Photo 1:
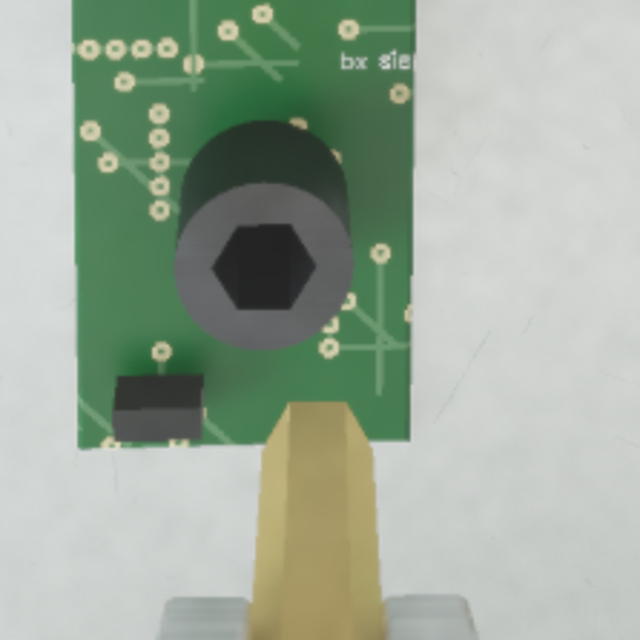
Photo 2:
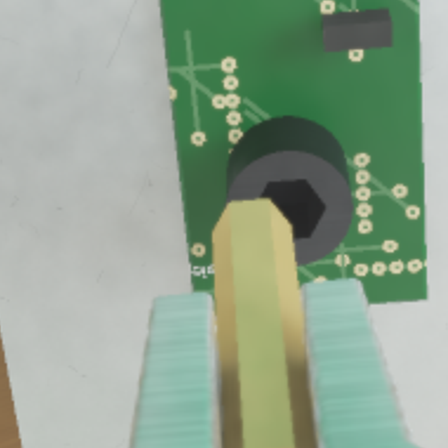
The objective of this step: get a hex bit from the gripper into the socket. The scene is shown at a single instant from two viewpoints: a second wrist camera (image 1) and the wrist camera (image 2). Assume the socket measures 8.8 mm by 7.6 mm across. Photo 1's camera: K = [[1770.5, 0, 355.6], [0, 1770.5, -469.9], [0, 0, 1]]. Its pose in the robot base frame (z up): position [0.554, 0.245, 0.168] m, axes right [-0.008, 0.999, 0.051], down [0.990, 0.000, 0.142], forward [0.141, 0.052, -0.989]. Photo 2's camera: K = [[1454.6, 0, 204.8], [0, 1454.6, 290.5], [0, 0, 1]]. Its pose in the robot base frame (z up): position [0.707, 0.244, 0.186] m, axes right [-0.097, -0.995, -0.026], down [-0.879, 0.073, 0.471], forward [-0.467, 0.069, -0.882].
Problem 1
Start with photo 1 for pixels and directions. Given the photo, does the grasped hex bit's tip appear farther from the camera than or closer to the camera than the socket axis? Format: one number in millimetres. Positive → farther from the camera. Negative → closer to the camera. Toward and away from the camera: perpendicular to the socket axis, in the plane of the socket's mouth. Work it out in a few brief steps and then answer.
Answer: Photo 1: tip at (317, 446), socket at (264, 267)
Photo 2: tip at (251, 226), socket at (289, 210)
Let g be the gap along the axis, d the offset away from photo 1's camera, and s the offset to the right in photo 1
s ≈ 3.9 mm
In photo 1 it looks 12.5 mm out along the axis: 0.51 g + 0.86 d - 0.02 s = 12.5
In photo 2 it looks 1.5 mm out along the axis: 0.42 g - 0.91 d + 0.04 s = 1.5
Solving: g = 15.3 mm, d = 5.6 mm
Answer: 5.6

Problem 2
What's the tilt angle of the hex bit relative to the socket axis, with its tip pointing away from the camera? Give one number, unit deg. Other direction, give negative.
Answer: 8
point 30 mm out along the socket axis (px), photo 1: (264, 517)
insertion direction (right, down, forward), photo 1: [-0.05, -0.14, 0.99]
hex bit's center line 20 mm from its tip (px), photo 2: (260, 342)
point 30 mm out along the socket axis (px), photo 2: (296, 338)
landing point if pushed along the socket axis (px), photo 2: (251, 169)
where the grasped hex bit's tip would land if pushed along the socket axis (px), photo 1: (312, 327)

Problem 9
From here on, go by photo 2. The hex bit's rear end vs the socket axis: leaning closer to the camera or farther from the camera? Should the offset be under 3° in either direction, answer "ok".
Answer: farther

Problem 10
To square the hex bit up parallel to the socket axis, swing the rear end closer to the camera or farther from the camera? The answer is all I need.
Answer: closer
